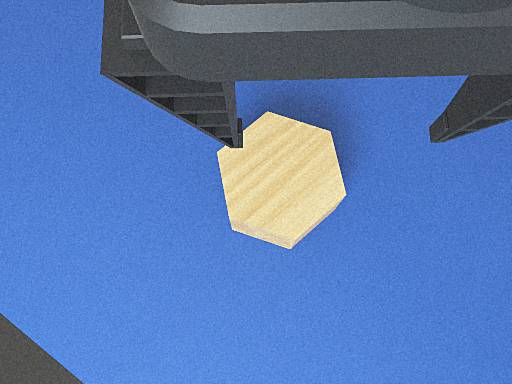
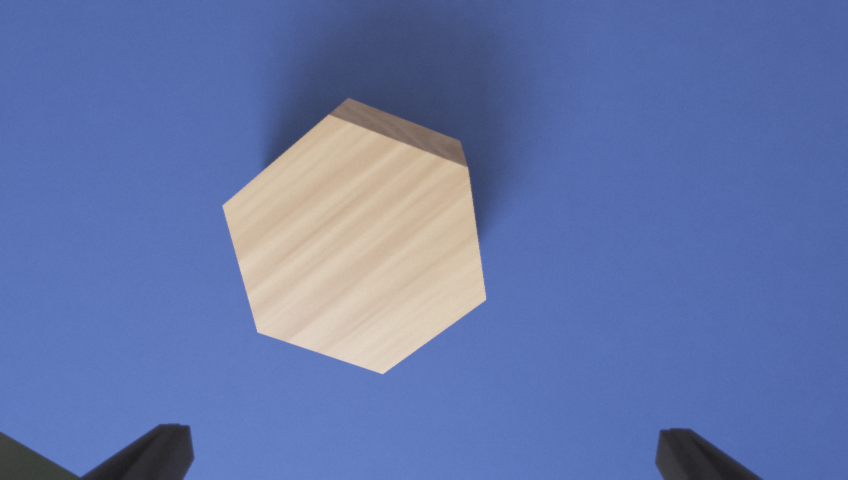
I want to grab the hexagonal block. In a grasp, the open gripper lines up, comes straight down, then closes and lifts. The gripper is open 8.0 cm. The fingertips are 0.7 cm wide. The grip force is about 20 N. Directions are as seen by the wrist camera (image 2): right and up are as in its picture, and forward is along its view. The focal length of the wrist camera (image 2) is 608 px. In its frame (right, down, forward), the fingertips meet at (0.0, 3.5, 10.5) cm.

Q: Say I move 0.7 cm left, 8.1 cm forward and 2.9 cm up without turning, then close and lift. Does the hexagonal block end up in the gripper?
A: No.
